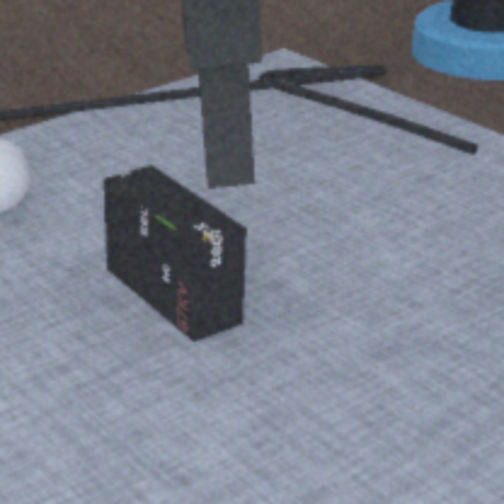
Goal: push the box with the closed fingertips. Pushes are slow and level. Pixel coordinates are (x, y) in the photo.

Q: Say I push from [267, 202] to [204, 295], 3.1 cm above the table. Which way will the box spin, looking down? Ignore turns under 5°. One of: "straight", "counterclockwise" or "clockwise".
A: clockwise
